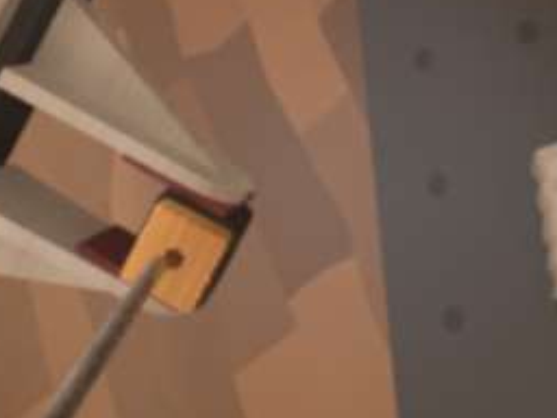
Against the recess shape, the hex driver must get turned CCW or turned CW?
CW

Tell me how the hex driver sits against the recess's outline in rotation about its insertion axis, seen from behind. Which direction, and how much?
Counterclockwise, 23.4 degrees

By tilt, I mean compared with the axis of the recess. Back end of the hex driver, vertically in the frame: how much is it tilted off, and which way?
5.6°, down

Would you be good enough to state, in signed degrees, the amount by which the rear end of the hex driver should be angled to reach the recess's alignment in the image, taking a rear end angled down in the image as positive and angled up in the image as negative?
-5.6°

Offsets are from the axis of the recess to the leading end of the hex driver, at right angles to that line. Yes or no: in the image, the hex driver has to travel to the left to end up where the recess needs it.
No

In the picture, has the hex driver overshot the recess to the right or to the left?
It has overshot to the left.

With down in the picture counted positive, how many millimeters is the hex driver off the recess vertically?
-1.5 mm
